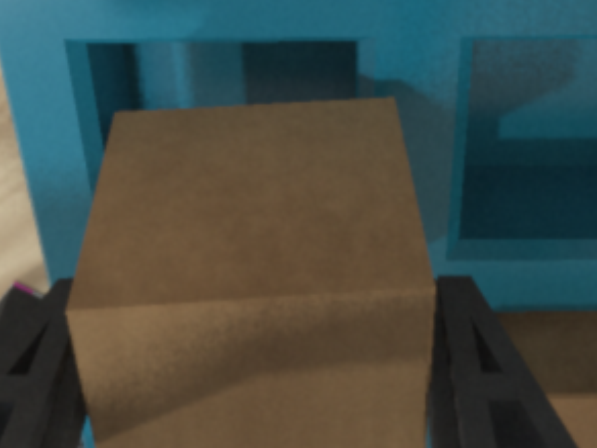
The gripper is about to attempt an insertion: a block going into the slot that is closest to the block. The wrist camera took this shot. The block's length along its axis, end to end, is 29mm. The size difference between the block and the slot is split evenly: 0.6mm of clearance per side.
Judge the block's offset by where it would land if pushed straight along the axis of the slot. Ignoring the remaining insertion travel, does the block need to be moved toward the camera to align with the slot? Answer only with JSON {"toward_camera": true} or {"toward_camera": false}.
{"toward_camera": true}
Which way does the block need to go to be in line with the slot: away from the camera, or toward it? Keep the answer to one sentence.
It needs to go toward the camera.
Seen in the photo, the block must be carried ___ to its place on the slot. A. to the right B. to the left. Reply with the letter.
B
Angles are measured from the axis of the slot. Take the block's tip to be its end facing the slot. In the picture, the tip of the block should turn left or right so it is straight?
right
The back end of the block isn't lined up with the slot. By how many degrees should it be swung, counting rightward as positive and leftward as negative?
-4°
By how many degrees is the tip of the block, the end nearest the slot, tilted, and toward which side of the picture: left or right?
4° to the left
